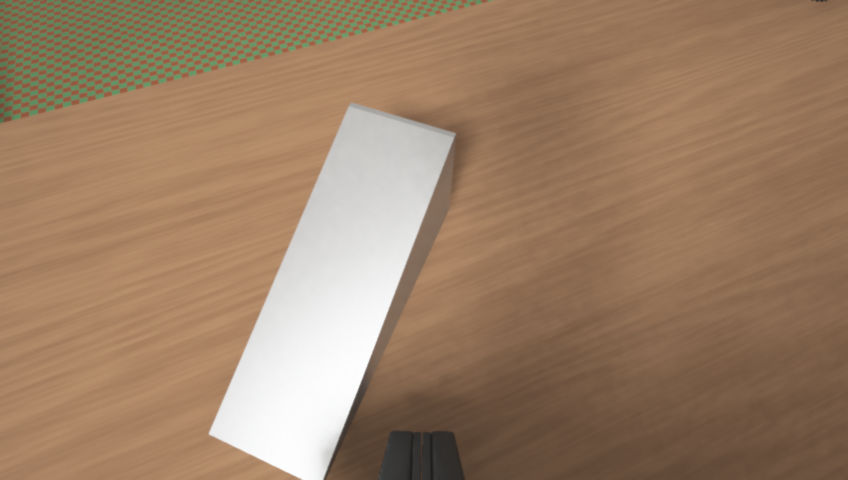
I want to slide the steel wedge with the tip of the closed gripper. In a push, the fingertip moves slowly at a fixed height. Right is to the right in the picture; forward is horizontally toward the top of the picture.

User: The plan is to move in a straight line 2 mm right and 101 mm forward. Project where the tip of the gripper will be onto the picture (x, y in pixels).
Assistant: [427, 180]

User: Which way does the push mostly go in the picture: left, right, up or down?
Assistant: up

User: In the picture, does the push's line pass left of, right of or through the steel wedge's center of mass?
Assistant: Right of it

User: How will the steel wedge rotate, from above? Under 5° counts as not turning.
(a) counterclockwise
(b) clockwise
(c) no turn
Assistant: a
